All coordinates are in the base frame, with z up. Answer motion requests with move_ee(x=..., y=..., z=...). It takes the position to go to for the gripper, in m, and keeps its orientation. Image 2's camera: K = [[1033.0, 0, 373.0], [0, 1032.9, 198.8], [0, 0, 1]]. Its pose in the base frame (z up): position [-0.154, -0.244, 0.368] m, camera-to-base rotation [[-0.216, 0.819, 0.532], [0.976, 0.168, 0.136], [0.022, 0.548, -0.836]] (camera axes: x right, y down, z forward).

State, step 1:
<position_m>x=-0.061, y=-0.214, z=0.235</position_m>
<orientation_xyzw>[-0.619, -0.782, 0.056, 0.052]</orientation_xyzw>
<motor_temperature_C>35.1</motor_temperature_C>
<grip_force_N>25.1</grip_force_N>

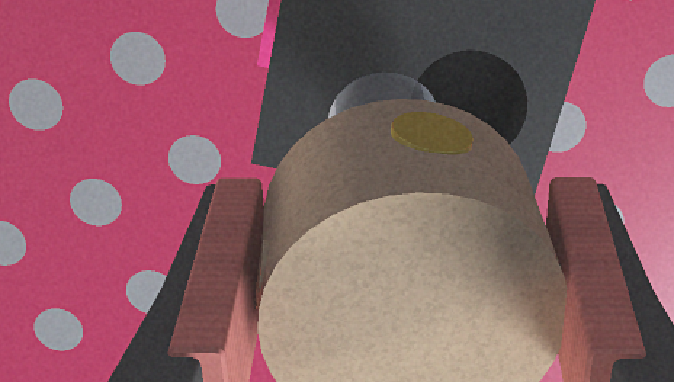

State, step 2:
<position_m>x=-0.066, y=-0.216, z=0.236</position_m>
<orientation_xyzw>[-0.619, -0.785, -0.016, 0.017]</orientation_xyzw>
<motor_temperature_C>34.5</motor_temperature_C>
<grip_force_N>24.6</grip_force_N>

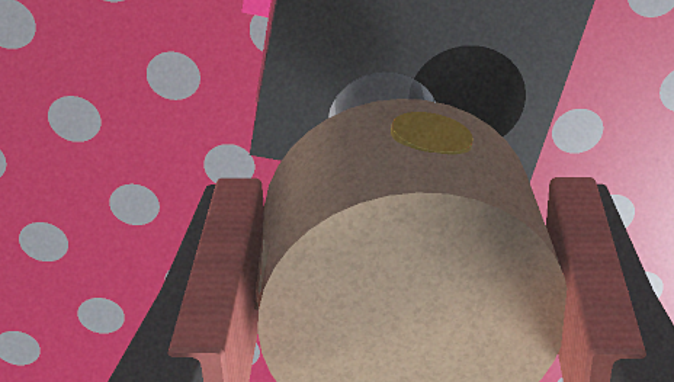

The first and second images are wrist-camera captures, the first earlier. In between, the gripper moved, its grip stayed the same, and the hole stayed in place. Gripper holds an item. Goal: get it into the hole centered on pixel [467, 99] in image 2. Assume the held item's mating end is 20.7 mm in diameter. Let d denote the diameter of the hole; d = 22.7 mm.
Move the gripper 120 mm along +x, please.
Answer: move_ee(x=0.054, y=-0.216, z=0.236)
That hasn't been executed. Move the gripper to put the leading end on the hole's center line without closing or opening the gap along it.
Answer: move_ee(x=-0.069, y=-0.200, z=0.236)
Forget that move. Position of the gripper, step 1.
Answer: x=-0.061, y=-0.214, z=0.235
